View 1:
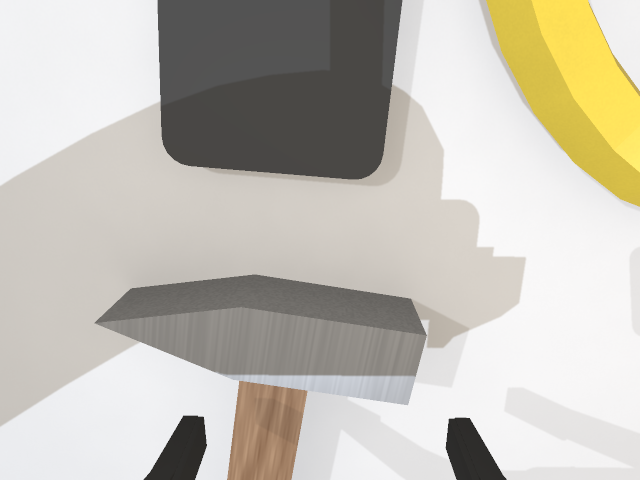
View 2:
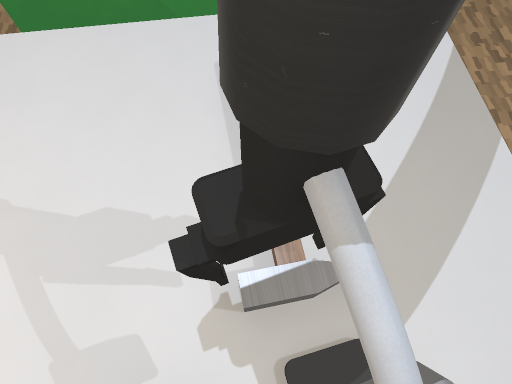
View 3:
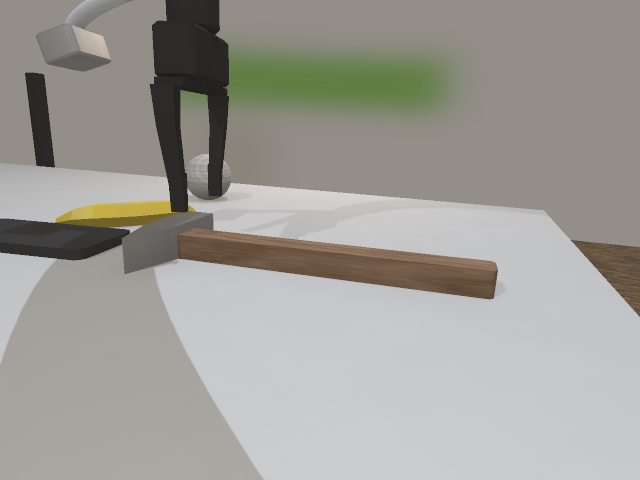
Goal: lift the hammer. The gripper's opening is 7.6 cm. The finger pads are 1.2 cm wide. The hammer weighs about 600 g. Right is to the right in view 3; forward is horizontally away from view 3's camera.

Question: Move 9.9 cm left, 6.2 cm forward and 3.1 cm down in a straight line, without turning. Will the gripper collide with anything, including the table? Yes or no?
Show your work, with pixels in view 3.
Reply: Path of the gripper's tip: (199, 202) to (120, 217)
Height above the table: 4.3 cm to 1.3 cm
After 9.2 cm, a finger hits the banana at (152, 206).
Answer: Yes
